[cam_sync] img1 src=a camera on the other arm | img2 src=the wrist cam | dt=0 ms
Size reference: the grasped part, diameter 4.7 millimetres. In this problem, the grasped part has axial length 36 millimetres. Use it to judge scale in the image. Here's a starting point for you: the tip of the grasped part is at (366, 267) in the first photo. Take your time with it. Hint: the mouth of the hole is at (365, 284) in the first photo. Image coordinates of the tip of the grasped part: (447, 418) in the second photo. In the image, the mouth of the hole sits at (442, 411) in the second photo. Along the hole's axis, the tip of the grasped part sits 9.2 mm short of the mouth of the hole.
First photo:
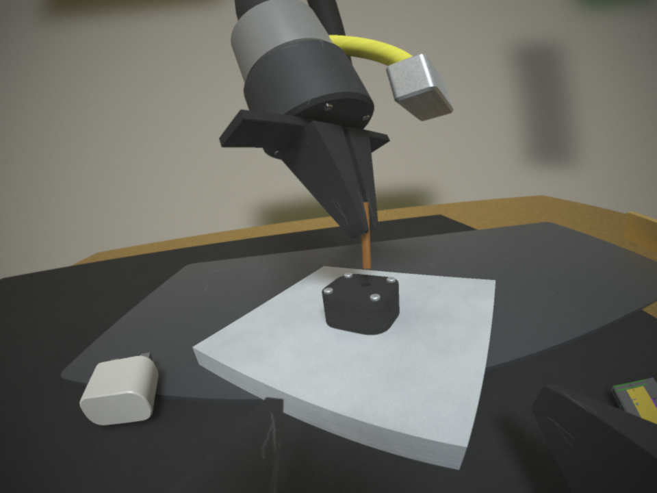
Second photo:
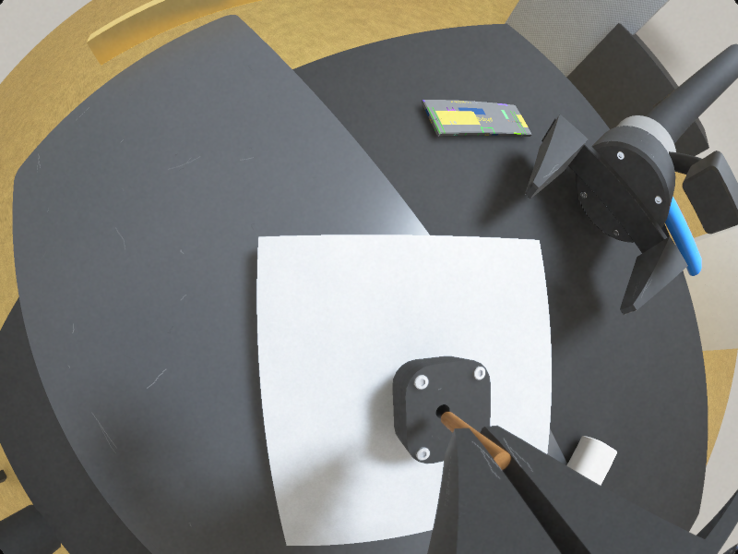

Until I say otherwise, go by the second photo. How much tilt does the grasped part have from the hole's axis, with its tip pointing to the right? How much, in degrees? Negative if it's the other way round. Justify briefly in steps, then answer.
Tip at (447, 418)
30 mm back along its center line: (490, 452)
If it were straight, that would be at (498, 451)
The difference has a component of 9.0 px to the left
At about 3.68 px/mm, that's 9.0 / 3.68 = 2.4 mm
Its back end leans asin(2.4 / 30) = 5° that way, so its tip points to the right
Answer: 5
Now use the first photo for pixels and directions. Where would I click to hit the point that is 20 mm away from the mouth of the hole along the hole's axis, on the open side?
(362, 250)
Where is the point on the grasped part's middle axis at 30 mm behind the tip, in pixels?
(364, 212)
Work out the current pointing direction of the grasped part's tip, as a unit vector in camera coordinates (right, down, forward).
[0.07, 0.98, 0.20]
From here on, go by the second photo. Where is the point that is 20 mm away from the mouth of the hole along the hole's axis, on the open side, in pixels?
(469, 428)
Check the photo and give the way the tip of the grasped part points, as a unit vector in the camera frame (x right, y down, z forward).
[-0.08, 0.18, 0.98]
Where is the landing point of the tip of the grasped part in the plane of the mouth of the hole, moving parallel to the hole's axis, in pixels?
(436, 411)
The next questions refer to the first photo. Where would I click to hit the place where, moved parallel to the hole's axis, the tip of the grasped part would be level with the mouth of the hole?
(368, 283)
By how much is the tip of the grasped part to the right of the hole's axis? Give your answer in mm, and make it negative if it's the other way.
1.6
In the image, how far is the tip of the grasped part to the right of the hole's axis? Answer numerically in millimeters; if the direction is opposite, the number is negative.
1.6
